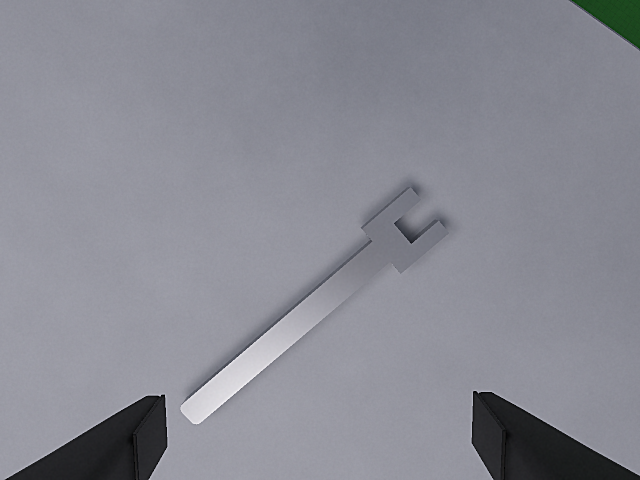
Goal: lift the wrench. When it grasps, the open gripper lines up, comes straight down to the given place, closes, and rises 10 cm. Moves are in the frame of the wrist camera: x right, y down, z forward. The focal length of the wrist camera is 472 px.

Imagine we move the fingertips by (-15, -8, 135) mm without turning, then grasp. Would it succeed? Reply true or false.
true
